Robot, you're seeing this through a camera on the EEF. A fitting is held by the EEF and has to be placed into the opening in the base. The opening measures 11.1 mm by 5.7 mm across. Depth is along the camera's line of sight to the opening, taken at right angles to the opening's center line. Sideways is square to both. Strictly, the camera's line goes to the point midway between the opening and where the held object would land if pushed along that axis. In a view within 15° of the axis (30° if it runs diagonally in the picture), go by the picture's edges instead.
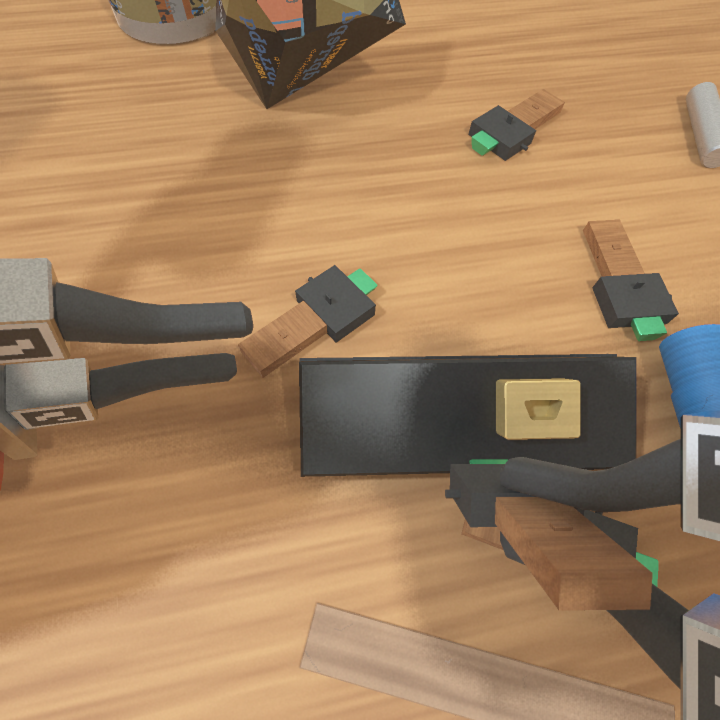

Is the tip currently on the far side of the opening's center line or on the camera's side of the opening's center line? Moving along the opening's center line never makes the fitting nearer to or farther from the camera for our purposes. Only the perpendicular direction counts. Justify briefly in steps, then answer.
Tip at (488, 469), opening at (543, 410)
Gap along the axis ≈ 9.8 mm
Pushed straight in, it lands at (478, 460)
Its miss has a component of 35.4 px towards the camera
Scale that way ≈ 3.45 px/mm
Offset = 35.4 / 3.45 = 10.3 mm
So: Camera's side
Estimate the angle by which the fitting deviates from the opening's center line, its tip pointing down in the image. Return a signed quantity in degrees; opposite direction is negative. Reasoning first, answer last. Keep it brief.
Tip at (488, 469)
50 mm back along its center line: (587, 572)
If it were straight, that would be at (589, 551)
The difference has a component of 20.2 px down in the image
At about 6.38 px/mm, that's 20.2 / 6.38 = 3.2 mm
Its back end leans asin(3.2 / 50) = 4° that way, so its tip points up in the image
So: -4
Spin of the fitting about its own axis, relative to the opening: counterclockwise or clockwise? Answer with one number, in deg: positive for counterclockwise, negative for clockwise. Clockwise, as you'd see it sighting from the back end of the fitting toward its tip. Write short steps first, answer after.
Across its tip, its midline runs from (470, 469) to (507, 469)
Matched to the opening, that would run from (470, 469) to (507, 468)
So it's rolled about 1° clockwise
So: -1
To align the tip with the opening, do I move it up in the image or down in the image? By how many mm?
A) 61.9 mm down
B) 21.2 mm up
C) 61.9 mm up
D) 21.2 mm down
B
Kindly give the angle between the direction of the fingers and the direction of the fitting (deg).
33 degrees
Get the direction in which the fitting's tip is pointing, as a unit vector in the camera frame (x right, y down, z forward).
[-0.04, -0.09, 1.00]
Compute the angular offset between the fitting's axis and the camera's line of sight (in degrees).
25 degrees
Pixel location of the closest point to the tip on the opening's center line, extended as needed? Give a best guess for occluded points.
(559, 414)
